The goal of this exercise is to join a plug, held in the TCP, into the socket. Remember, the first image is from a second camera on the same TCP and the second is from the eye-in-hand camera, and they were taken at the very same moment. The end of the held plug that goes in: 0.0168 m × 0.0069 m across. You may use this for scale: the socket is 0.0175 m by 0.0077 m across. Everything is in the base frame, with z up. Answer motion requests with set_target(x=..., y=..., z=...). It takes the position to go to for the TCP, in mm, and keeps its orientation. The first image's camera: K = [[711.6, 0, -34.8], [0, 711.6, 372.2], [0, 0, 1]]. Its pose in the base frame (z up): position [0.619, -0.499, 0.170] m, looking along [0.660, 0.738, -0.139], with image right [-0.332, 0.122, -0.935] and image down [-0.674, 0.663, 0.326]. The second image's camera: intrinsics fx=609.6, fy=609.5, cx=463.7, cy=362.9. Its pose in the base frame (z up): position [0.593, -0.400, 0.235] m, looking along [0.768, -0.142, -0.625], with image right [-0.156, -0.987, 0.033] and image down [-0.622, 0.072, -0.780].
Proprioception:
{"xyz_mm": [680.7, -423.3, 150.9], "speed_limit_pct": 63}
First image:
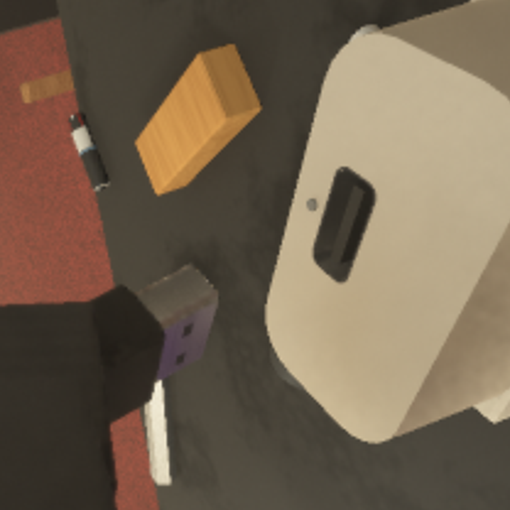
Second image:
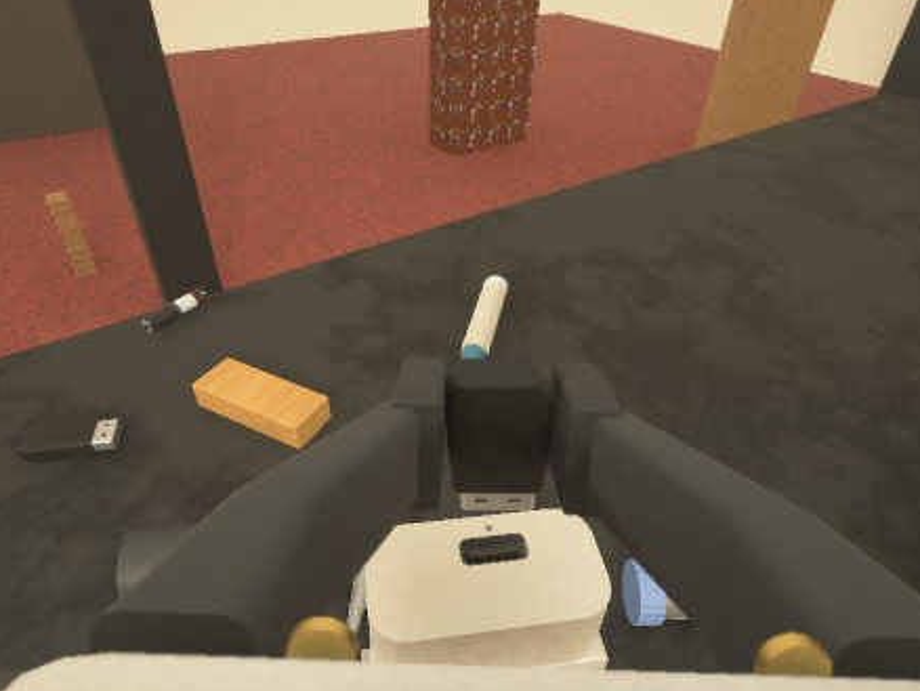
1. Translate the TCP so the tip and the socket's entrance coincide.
set_target(x=685.5, y=-425.2, z=123.4)

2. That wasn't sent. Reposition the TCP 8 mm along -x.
set_target(x=672.7, y=-423.3, z=150.9)
